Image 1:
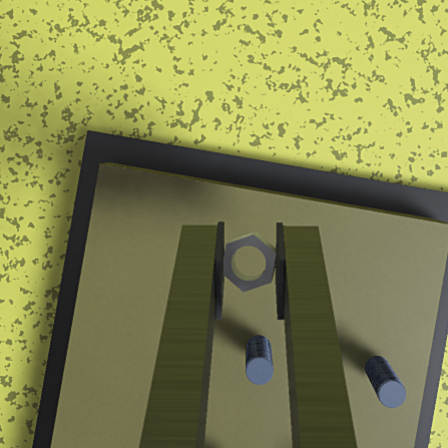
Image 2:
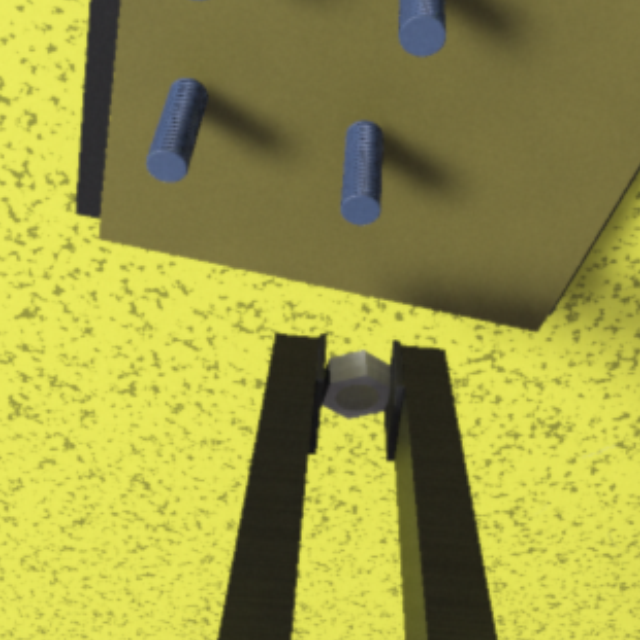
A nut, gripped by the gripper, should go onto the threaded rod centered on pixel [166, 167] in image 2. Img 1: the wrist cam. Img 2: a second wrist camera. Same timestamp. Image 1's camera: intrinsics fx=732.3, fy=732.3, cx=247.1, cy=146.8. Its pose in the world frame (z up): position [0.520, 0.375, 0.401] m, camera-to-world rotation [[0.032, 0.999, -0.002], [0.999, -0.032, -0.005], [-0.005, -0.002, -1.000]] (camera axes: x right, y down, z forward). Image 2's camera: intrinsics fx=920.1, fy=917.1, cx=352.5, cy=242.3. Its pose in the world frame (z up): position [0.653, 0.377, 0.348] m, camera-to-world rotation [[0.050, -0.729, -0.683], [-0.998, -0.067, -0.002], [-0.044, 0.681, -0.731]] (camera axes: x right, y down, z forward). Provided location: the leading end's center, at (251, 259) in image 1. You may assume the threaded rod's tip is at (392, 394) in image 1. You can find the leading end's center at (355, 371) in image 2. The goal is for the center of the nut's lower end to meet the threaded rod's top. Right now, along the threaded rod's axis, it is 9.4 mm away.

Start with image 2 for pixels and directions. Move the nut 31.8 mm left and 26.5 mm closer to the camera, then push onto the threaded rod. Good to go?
Not yet. Swing the nut's back end 6 deg left, pivoting on its leading end. Then make that move, and push it straight on.
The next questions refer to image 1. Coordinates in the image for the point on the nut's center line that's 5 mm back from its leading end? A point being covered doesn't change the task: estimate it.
(248, 263)
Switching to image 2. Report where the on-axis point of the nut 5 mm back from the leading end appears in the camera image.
(357, 397)
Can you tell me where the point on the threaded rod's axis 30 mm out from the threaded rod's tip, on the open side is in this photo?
(116, 328)
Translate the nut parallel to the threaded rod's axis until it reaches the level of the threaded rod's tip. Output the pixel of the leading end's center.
(357, 325)
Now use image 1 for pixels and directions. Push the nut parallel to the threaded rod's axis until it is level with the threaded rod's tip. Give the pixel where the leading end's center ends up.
(251, 252)
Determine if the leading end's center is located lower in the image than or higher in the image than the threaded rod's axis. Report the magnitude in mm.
Higher, 29.4 mm
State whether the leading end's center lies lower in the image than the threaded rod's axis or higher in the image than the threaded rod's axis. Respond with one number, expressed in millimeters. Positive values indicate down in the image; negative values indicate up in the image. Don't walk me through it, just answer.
-29.4
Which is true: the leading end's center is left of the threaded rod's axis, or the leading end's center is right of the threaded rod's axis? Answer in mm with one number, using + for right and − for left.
-29.2
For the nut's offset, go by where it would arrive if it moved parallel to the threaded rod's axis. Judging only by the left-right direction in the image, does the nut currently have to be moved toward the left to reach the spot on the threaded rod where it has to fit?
No
